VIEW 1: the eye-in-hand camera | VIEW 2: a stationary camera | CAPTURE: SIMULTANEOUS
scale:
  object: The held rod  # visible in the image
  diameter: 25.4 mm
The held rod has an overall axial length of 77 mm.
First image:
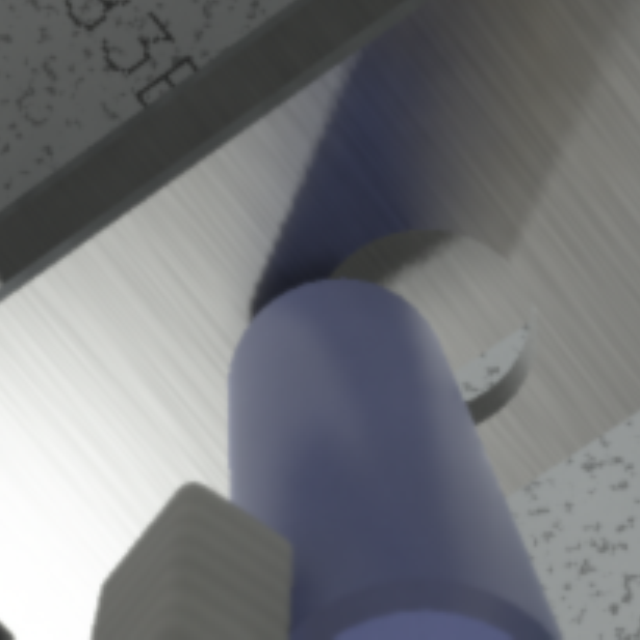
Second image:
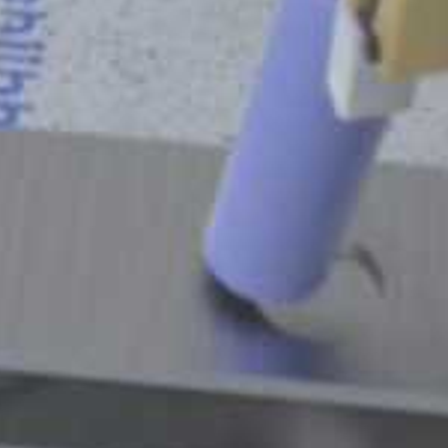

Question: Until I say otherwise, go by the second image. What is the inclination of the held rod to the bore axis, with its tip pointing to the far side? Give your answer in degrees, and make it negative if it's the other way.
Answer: -6
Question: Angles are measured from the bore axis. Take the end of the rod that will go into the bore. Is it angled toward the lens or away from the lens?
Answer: Toward the lens
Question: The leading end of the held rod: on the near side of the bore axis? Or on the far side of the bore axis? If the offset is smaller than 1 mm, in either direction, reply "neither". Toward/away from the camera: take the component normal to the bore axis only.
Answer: Far side
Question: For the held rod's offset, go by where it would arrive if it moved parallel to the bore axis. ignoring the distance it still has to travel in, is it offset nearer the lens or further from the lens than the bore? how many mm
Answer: further from the lens, 1.9 mm
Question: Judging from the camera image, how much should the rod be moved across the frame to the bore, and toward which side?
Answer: 10.8 mm toward the right
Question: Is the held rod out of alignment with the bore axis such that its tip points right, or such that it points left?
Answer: Left
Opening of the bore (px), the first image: (424, 335)
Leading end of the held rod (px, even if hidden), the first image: (337, 383)
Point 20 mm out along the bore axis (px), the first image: (434, 424)
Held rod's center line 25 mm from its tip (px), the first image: (355, 469)
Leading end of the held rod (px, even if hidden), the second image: (265, 258)
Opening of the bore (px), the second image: (318, 283)
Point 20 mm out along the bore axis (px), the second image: (327, 222)
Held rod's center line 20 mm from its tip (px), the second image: (289, 190)
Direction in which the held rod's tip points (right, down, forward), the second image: [-0.17, 0.68, 0.71]
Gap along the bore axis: 3.3 mm
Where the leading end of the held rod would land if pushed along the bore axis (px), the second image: (264, 267)
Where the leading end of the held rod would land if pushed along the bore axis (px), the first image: (337, 369)
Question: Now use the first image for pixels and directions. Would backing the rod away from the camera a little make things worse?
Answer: Yes
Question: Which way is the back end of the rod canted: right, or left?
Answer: It's canted right.
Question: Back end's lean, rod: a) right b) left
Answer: a
